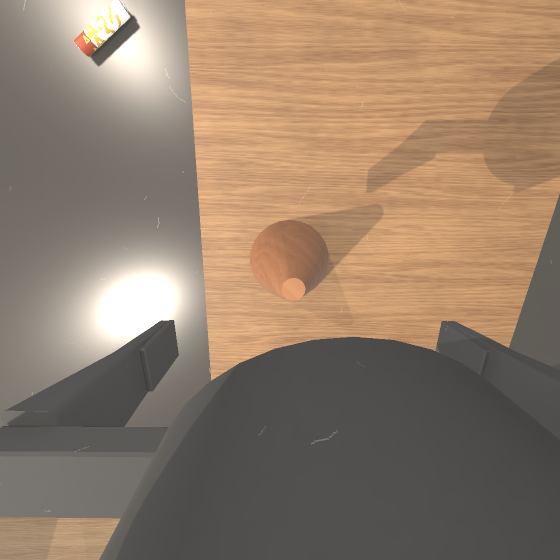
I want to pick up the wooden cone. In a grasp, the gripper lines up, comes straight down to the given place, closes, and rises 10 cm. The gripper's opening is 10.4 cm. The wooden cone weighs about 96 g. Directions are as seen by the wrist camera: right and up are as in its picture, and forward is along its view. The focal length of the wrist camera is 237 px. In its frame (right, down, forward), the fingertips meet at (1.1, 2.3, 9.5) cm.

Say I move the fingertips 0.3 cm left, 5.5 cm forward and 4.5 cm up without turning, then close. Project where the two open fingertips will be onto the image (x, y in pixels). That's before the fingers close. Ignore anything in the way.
(210, 245) and (374, 245)

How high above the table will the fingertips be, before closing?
7.3 cm

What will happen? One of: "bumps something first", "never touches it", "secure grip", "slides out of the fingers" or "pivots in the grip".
never touches it

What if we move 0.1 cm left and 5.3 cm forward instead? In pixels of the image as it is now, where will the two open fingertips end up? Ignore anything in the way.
(211, 317) and (378, 317)
